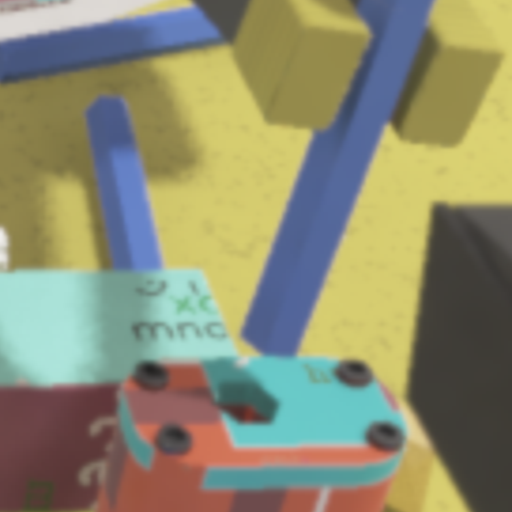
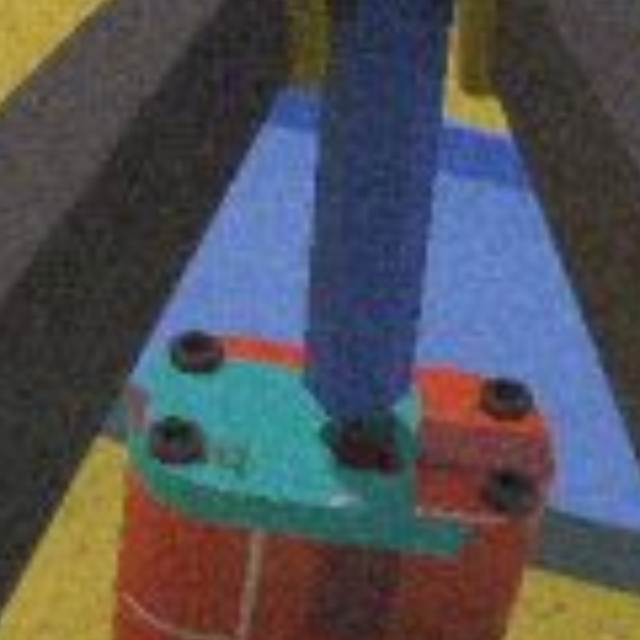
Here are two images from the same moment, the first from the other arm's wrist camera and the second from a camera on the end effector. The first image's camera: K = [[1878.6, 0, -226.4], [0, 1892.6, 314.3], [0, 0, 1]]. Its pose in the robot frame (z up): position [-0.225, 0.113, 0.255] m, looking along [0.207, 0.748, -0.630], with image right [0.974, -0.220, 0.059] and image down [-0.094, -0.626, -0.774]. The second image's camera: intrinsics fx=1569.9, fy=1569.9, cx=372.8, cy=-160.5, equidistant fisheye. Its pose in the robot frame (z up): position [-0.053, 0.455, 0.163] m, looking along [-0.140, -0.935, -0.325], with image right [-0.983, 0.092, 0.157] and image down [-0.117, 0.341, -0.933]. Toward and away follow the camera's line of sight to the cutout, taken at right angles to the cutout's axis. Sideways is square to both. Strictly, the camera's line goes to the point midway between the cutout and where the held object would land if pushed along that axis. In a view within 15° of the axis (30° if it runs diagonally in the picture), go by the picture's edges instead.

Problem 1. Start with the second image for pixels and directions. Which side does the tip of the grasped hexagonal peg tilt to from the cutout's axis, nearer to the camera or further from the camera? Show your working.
If it were straight, the grasped hexagonal peg would be seen about 51° from end-on
It's seen about 49° from end-on
Its tail end leans 51 - 49 = 2° nearer to the camera, so its tip points further from the camera
=> Further
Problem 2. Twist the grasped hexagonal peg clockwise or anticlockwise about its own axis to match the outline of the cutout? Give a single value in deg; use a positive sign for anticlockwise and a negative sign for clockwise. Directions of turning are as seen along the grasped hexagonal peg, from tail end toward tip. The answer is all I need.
0
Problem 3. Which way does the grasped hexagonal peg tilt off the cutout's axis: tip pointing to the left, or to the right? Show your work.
Tip at [356, 389]
30 mm back along its center line: [377, 150]
If it were straight, that would be at [404, 149]
The difference has a component of 25.7 px to the left
At about 10.54 px/mm, that's 25.7 / 10.54 = 2.4 mm
Its tail end leans asin(2.4 / 30) = 5° that way, so its tip points to the right
=> Right
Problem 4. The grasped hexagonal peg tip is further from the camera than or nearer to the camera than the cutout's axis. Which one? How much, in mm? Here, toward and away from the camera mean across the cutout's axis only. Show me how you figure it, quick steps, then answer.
The second image: tip at [356, 389], cutout at [370, 440]
The first image: tip at [269, 340], cutout at [246, 402]
Let g be the gap along the axis, d the offset away from the second image's camera, and s the offset to the right in the second image
s ≈ -2.6 mm
In the second image it looks 5.0 mm out along the axis: 0.76 g + 0.65 d + 0.01 s = 5.0
In the first image it looks 11.0 mm out along the axis: 0.78 g - 0.59 d - 0.23 s = 11.0
Solving: g = 10.2 mm, d = -4.2 mm
=> 4.2 mm nearer
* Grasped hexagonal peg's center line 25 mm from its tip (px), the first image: [316, 216]
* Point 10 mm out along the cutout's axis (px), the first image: [259, 357]
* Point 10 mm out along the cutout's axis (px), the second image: [385, 371]
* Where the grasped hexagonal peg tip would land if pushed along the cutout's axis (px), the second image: [342, 460]
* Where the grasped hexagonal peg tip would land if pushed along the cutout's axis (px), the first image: [256, 386]
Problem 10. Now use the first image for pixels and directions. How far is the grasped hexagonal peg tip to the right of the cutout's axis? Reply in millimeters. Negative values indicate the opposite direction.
+0.8
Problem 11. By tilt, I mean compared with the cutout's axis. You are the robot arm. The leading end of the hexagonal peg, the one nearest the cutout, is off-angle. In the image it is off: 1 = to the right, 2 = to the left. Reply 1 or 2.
2
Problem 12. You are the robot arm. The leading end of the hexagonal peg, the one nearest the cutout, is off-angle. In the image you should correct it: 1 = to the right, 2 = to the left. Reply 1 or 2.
1
